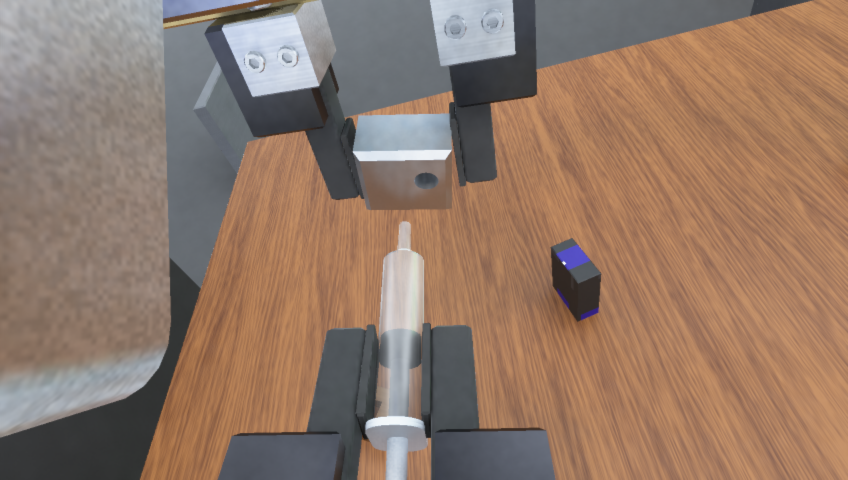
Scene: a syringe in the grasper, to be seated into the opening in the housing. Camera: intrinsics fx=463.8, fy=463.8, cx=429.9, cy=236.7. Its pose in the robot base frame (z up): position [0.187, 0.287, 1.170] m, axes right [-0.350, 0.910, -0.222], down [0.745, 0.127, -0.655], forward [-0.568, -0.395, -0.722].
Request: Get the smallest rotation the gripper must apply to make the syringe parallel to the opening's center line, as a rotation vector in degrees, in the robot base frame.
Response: [-1, 1, -2]
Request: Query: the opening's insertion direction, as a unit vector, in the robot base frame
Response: [-0.94, -0.32, 0.11]
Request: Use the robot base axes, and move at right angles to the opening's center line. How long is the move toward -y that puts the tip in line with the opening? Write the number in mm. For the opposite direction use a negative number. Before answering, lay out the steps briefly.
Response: Move to the right ≈ 5.3 mm, along [-0.33, 0.90, -0.28]
Move further from the camera ≈ -10.6 mm, along [-0.01, -0.30, -0.95]
y: 5.3 × 0.9 + -10.6 × -0.3 = 8.0 mm
Final answer: -8.0
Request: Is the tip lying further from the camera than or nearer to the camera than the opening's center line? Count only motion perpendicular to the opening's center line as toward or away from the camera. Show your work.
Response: Tip at (405, 224), opening at (426, 181)
Gap along the axis ≈ 7.3 mm
Pushed straight in, it lands at (406, 204)
Its miss has a component of 24.7 px further from the camera
Scale that way ≈ 2.32 px/mm
Offset = 24.7 / 2.32 = 10.6 mm
Final answer: Further
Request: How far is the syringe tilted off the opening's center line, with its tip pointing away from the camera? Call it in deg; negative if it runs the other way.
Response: +2
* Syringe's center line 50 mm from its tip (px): (398, 403)
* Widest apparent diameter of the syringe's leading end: 11 px
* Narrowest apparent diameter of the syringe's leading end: 7 px
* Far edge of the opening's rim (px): (425, 189)
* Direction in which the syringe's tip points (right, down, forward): [-0.01, -0.79, 0.61]
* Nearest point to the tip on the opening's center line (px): (425, 201)
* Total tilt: 2°
